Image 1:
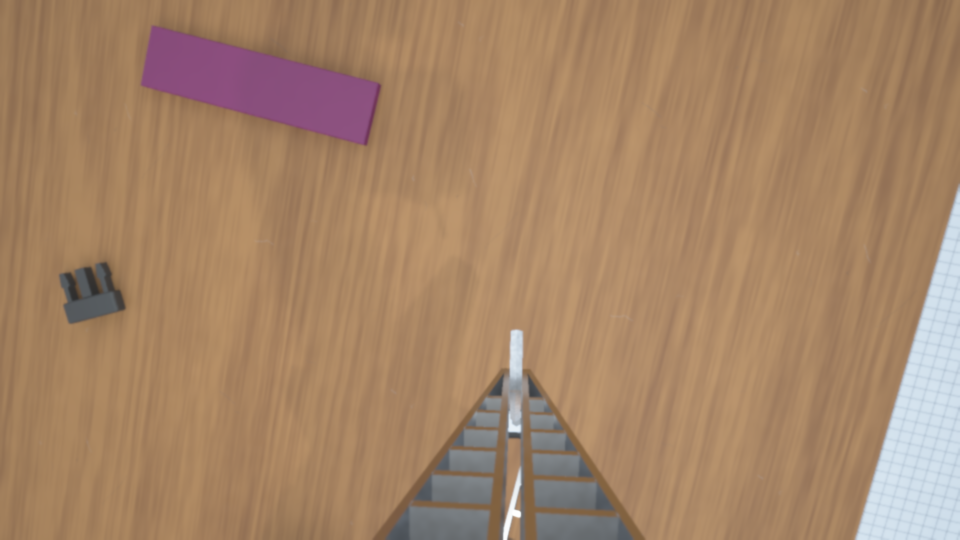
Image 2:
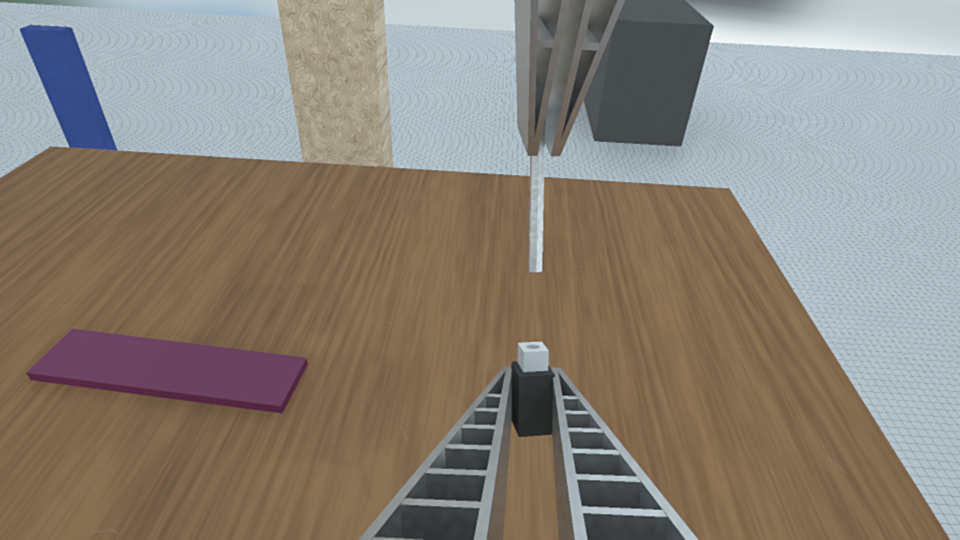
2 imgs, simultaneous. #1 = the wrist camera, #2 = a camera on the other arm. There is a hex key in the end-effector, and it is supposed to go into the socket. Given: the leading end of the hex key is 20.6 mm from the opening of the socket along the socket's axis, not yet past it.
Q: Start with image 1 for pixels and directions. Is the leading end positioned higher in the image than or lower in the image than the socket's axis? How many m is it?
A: 0.0001 m lower
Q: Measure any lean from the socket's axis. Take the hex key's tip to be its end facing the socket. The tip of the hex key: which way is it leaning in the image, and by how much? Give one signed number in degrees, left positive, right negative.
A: 2°
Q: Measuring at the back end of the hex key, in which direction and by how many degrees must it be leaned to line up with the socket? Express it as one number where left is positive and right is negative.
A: +2°
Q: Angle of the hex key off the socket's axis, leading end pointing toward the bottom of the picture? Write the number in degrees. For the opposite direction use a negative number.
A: 6
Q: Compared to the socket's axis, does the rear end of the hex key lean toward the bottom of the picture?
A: no
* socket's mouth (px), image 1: (516, 421)
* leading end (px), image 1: (514, 416)
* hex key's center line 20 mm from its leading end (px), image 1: (515, 403)
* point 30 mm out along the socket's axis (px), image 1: (513, 413)
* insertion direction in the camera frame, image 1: [0.09, 0.33, 0.94]
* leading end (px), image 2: (534, 272)
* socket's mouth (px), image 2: (533, 346)
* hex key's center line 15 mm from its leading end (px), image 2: (535, 214)
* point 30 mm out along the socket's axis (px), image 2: (535, 236)
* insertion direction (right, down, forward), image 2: [0.00, 0.98, 0.22]
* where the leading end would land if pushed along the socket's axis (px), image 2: (533, 346)
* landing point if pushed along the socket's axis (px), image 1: (516, 421)
